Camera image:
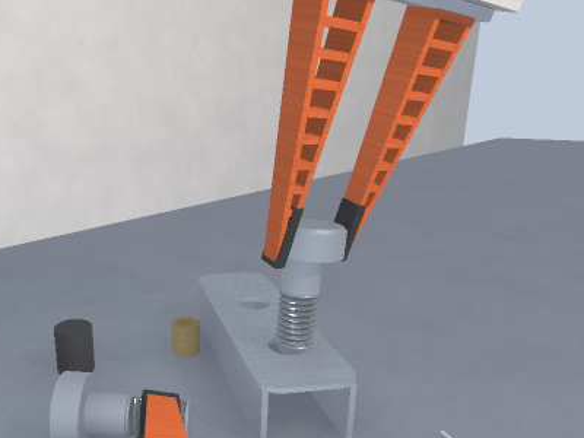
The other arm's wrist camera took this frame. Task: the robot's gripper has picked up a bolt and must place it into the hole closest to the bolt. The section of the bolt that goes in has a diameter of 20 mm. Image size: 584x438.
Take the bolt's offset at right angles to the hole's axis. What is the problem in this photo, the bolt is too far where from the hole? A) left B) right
B
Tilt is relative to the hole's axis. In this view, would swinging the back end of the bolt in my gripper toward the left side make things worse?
No
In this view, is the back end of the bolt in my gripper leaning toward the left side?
No
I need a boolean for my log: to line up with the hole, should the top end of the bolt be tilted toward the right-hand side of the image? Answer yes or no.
no
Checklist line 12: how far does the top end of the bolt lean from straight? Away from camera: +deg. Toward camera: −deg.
5°
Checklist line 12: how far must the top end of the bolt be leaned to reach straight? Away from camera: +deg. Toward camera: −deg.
-5°
